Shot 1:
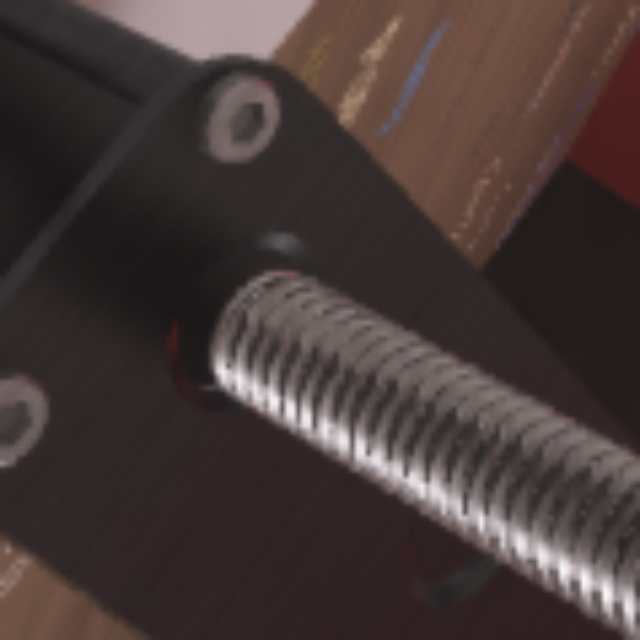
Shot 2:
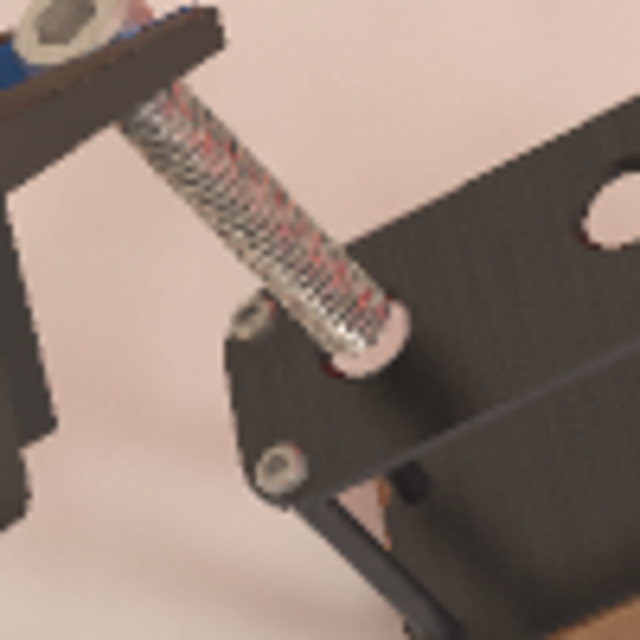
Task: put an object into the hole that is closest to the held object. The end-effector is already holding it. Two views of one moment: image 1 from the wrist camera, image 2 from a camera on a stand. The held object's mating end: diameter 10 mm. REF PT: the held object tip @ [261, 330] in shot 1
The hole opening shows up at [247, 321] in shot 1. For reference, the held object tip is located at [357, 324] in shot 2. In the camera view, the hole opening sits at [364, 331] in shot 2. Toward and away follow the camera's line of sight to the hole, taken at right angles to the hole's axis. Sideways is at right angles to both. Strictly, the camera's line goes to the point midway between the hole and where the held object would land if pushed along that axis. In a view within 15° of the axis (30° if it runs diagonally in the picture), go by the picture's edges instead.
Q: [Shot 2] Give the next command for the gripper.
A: It's lined up and straight, so push it straight in.
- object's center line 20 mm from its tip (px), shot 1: [437, 431]
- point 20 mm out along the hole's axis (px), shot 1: [421, 422]
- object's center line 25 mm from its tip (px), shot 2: [252, 214]
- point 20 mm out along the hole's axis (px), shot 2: [281, 244]
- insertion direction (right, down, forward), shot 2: [0.56, 0.53, 0.64]
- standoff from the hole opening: 1.7 mm
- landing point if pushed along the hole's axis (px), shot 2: [364, 331]
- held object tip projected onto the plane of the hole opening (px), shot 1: [247, 322]

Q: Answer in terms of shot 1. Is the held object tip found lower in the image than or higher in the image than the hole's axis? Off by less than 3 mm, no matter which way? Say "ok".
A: ok

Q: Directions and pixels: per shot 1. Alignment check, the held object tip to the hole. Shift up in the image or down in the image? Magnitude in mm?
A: 0.0 mm
